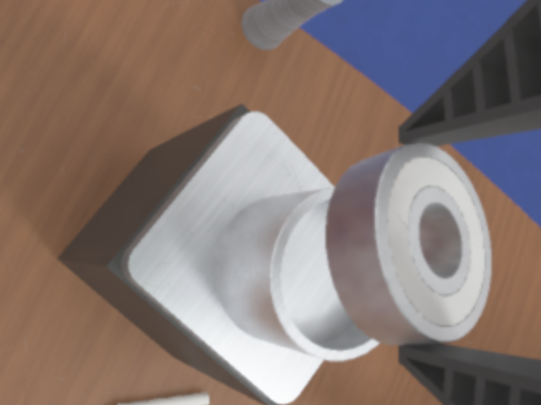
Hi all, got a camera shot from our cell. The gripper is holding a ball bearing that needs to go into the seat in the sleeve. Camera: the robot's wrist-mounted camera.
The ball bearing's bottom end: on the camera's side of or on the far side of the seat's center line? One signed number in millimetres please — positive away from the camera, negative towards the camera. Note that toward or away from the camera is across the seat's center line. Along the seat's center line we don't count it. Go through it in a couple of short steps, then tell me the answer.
Leading end at (392, 250), seat at (346, 274)
Gap along the axis ≈ 32.0 mm
Pushed straight in, it lands at (315, 249)
Its miss has a component of 31.9 px towards the camera
Scale that way ≈ 2.95 px/mm
Offset = 31.9 / 2.95 = 10.8 mm
Final answer: -10.8
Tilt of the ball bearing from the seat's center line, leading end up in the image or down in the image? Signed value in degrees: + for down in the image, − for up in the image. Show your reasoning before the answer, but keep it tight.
Leading end at (392, 250)
10 mm back along its center line: (426, 243)
If it were straight, that would be at (421, 250)
The difference has a component of 8.0 px up in the image
At about 4.75 px/mm, that's 8.0 / 4.75 = 1.7 mm
Its rear end leans asin(1.7 / 10) = 10° that way, so its leading end points down in the image
Final answer: +10
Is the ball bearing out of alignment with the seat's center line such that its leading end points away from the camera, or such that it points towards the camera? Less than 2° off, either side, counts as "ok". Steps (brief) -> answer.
Leading end at (392, 250)
10 mm back along its center line: (426, 243)
If it were straight, that would be at (421, 250)
The difference has a component of 5.4 px away from the camera
At about 3.31 px/mm, that's 5.4 / 3.31 = 1.6 mm
Its rear end leans asin(1.6 / 10) = 9° that way, so its leading end points towards the camera
Final answer: towards
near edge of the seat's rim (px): (280, 272)
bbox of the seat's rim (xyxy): [280, 197, 403, 350]
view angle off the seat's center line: 36°
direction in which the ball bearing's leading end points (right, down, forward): [-0.43, 0.16, 0.89]
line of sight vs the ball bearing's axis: 51°
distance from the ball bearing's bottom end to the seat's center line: 12.5 mm
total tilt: 14°
